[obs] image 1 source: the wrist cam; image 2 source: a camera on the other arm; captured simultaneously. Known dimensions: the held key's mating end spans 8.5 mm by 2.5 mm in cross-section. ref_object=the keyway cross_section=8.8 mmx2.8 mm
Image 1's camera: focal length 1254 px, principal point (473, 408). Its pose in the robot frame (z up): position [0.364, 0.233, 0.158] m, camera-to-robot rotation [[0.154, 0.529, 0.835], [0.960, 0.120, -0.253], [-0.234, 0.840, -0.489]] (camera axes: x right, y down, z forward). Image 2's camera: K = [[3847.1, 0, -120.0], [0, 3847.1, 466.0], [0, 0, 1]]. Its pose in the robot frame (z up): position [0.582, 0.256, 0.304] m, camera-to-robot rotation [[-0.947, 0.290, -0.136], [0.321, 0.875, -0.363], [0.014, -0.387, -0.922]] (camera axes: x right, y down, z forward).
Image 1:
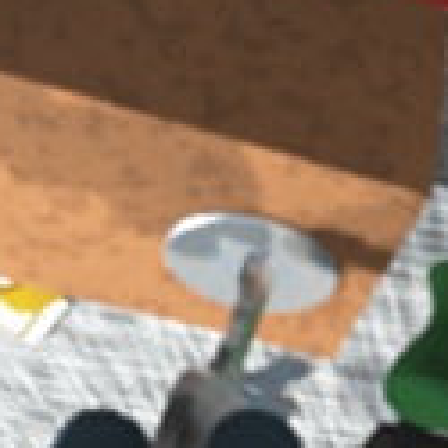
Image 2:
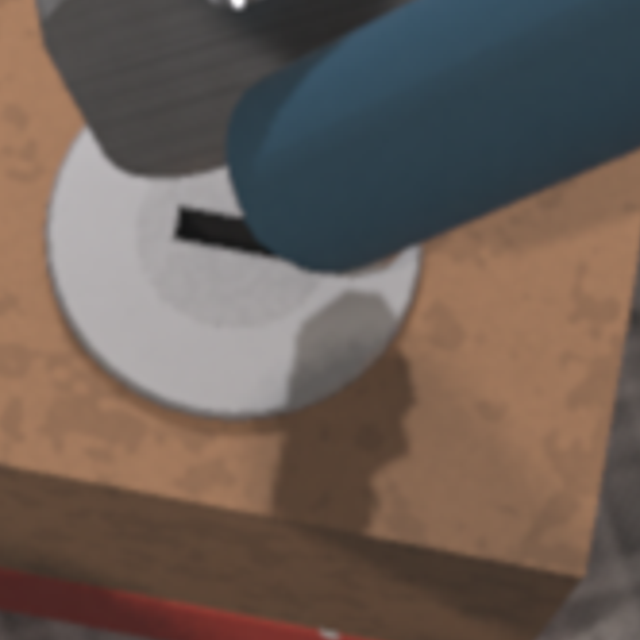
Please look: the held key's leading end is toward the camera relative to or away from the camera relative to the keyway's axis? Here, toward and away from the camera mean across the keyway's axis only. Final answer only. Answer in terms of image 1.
Toward
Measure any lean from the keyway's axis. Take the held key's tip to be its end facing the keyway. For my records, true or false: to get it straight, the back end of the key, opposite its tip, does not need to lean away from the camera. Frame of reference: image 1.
True
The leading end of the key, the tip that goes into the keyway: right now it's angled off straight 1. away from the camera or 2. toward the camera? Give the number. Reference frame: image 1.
2
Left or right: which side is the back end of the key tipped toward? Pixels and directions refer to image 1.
Left
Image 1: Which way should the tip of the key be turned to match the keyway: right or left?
Left
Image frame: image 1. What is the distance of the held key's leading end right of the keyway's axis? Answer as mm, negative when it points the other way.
+2.0
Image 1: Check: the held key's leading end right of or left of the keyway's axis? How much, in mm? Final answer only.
Right, 2.0 mm
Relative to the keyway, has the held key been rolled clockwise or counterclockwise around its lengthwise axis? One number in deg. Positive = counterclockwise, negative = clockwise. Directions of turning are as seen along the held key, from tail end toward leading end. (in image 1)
+21
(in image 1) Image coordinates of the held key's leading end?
(267, 253)
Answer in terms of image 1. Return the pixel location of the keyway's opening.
(251, 268)
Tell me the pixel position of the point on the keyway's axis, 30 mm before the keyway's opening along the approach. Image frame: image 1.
(219, 436)
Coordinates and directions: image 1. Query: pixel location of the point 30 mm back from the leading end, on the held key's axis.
(199, 436)
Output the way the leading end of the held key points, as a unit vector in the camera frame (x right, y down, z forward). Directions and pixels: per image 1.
[0.31, -0.93, 0.18]
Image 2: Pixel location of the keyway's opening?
(234, 233)
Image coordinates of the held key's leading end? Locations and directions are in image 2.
(366, 260)
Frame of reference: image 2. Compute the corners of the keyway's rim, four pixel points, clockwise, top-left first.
(178, 204), (296, 226), (289, 262), (171, 240)
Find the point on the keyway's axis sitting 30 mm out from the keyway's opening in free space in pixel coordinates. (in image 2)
(265, 101)
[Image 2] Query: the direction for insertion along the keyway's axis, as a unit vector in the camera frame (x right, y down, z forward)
[0.02, 0.23, 0.97]
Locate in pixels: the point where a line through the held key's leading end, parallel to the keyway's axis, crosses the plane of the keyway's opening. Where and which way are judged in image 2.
(363, 270)
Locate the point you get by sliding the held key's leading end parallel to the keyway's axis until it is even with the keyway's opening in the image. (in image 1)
(270, 239)
